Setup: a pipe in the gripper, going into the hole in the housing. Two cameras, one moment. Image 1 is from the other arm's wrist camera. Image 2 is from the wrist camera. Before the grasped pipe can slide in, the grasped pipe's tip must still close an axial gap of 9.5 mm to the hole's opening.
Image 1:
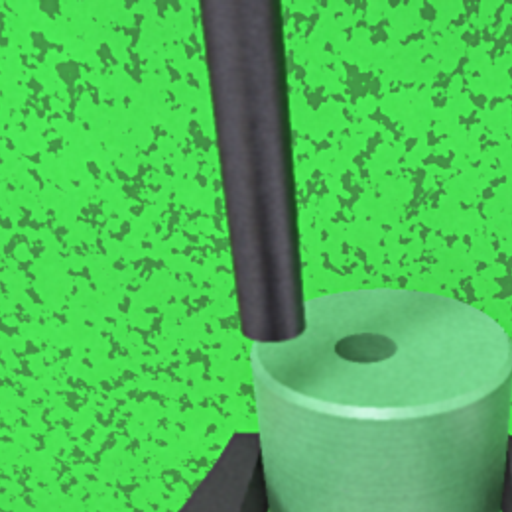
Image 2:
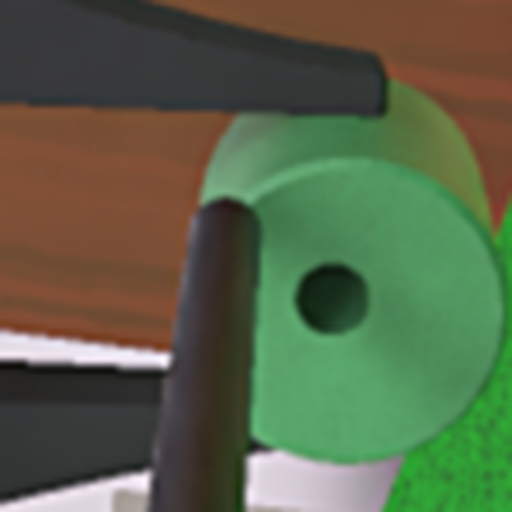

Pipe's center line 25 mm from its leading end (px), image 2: (217, 311)
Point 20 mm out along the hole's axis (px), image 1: (362, 211)
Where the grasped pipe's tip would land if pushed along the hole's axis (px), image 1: (280, 392)
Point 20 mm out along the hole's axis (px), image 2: (334, 363)

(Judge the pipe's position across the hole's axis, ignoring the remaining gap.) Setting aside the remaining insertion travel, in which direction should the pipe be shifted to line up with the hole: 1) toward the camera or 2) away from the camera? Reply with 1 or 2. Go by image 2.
2
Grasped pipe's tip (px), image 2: (226, 231)
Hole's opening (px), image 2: (332, 299)
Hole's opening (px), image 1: (365, 347)
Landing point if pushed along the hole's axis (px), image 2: (229, 205)
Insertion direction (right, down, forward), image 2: [0.01, -0.51, 0.86]
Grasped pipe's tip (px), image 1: (273, 327)
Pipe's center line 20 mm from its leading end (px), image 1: (257, 165)
